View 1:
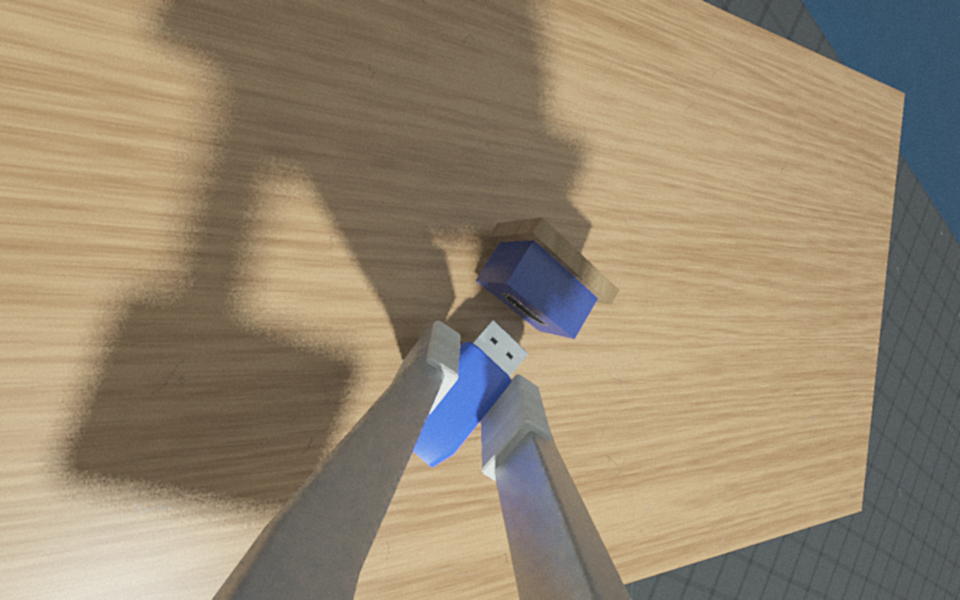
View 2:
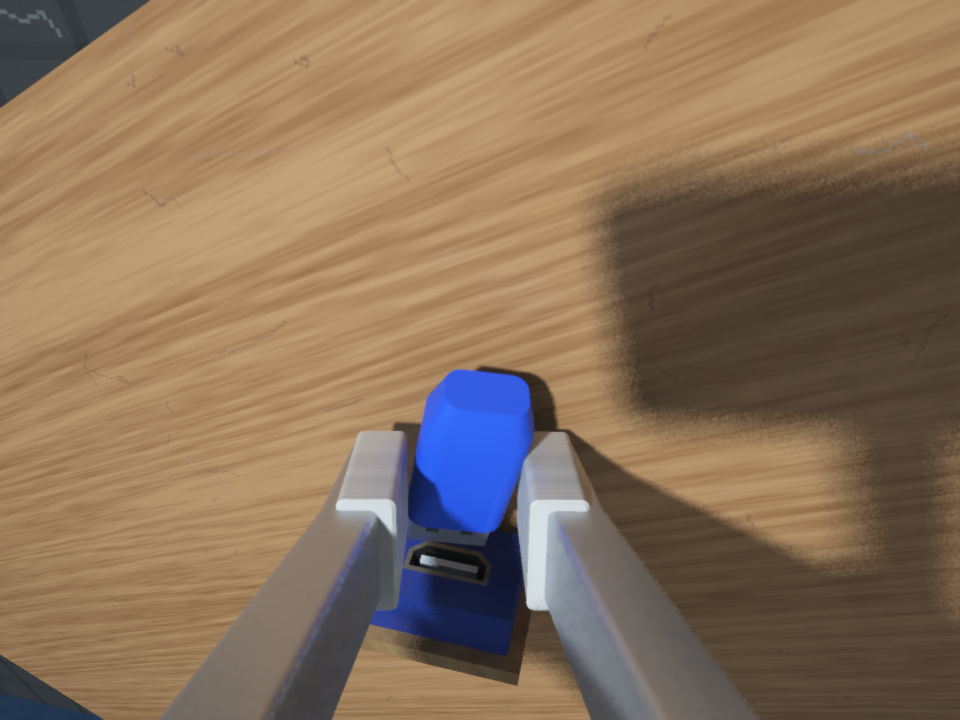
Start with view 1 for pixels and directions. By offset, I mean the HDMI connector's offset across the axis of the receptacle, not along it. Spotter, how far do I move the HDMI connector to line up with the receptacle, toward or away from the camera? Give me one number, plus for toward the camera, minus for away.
+0.7 mm

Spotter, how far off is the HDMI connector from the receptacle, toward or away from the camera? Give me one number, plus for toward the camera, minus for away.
-0.7 mm

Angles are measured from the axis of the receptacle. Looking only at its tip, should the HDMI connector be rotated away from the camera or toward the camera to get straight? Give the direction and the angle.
Toward the camera, 5°

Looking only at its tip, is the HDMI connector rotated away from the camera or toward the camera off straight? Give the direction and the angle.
Away from the camera, 5°

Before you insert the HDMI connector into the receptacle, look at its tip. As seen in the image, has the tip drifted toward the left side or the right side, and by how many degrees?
The right side, 8 degrees

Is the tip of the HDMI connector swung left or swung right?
It's swung right.

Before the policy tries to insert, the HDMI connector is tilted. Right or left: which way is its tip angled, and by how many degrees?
Right, 8 degrees
